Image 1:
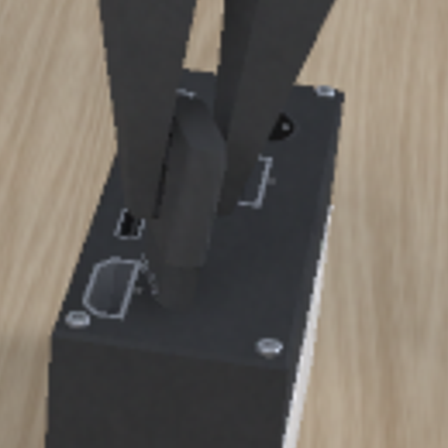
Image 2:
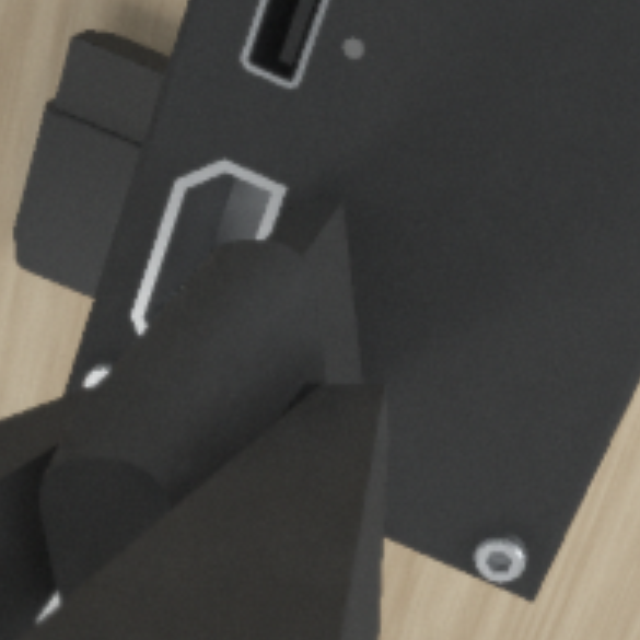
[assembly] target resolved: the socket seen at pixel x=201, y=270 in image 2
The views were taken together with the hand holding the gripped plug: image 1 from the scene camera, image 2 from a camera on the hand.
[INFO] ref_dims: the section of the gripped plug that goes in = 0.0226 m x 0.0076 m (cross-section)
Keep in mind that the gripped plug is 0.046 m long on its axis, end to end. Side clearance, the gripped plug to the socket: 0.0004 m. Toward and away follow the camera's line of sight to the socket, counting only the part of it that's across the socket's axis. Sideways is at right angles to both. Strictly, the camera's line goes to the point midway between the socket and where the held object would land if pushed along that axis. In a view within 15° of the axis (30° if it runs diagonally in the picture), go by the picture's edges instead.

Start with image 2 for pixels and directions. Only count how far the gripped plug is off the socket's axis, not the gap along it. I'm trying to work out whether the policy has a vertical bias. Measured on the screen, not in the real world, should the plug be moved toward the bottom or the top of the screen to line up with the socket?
Top
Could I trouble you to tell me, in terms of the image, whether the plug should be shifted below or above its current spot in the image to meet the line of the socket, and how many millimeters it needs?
Above, 10 mm
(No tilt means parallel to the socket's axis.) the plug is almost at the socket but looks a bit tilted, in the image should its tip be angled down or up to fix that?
its tip should be angled down.
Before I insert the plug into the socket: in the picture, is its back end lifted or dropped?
Dropped
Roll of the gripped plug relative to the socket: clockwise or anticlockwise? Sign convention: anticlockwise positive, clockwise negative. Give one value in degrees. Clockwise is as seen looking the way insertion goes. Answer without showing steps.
+24
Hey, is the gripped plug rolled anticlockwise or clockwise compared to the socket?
Anticlockwise
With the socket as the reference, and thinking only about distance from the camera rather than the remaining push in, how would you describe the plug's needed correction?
Further from the camera
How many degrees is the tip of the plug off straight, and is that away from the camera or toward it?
2°, away from the camera
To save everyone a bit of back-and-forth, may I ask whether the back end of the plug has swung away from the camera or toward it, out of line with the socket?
Toward
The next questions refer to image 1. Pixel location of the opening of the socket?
[110, 286]
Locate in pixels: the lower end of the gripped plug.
[163, 284]
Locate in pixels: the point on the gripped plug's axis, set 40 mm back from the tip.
[192, 145]
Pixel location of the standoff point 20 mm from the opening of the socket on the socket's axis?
[115, 217]
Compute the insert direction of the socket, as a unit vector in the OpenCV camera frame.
[-0.08, 0.81, 0.58]
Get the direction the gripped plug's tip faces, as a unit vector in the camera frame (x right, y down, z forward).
[-0.18, 0.79, 0.59]
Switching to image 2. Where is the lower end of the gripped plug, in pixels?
[317, 300]
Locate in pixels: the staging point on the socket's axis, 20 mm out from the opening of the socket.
[95, 360]
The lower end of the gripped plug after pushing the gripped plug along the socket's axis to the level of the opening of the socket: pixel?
[321, 296]
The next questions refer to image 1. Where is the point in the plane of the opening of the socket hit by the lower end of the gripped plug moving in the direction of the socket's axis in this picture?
[163, 287]
